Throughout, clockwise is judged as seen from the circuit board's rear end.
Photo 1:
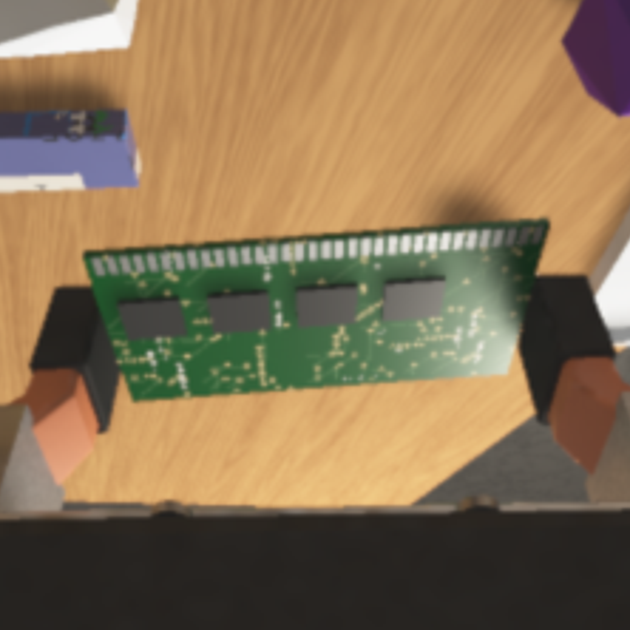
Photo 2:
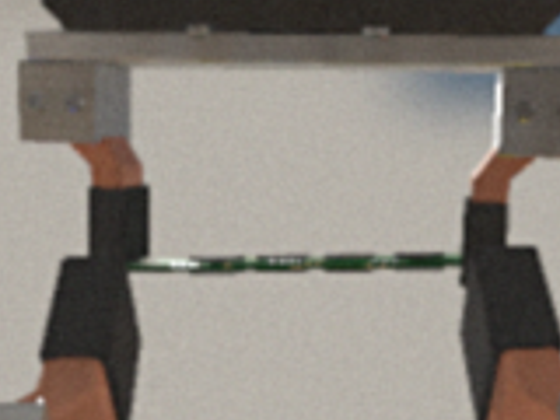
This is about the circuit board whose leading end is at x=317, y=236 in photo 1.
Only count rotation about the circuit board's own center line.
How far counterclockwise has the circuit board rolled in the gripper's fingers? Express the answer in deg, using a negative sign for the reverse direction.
-4

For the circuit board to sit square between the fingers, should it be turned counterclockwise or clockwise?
Counterclockwise
